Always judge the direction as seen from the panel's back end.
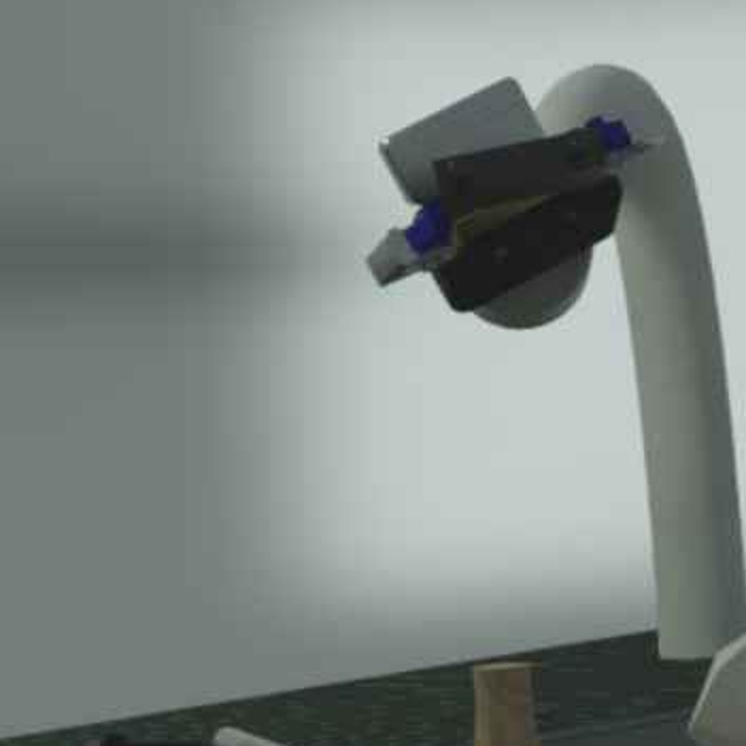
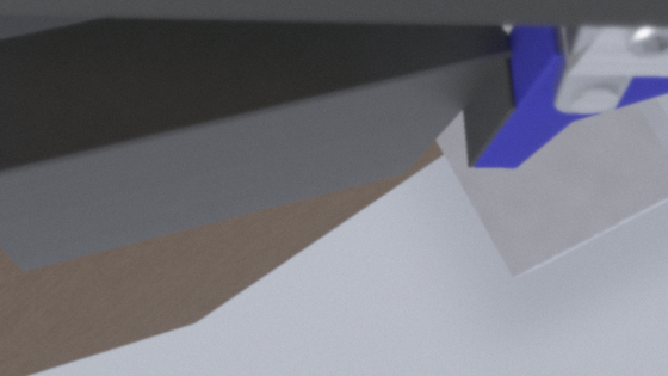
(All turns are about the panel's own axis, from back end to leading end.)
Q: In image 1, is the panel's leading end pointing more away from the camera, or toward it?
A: toward
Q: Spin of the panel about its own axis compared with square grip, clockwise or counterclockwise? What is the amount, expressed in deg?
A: counterclockwise, 16 deg
